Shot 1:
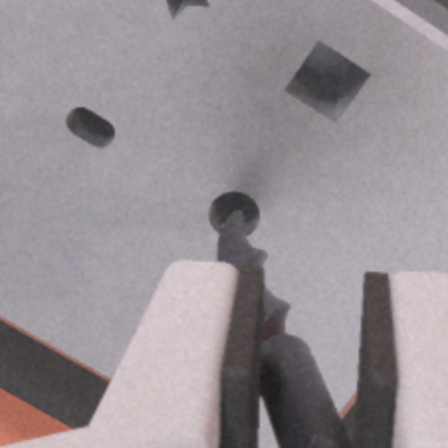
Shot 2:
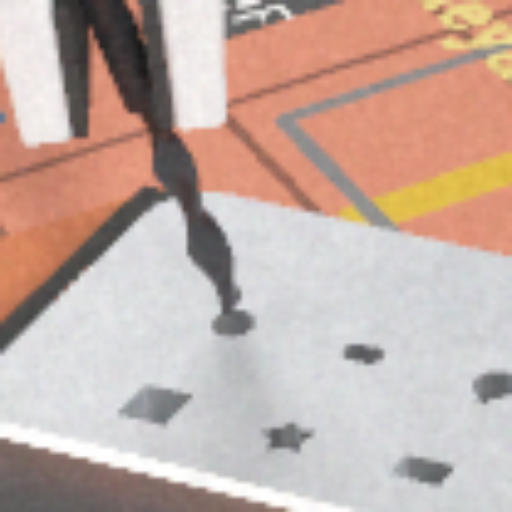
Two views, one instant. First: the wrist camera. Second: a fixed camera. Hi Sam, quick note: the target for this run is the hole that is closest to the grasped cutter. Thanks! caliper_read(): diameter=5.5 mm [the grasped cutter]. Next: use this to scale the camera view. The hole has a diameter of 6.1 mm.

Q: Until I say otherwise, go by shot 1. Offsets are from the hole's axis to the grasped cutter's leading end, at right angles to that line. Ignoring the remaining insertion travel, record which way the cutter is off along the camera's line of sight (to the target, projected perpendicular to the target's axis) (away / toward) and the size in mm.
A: Away, 0.7 mm
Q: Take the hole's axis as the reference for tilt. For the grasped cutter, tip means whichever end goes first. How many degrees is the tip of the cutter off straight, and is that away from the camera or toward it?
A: 6°, away from the camera
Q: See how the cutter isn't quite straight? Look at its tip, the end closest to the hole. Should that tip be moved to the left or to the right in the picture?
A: Right
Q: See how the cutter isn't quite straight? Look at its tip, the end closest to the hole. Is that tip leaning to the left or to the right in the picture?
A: Left
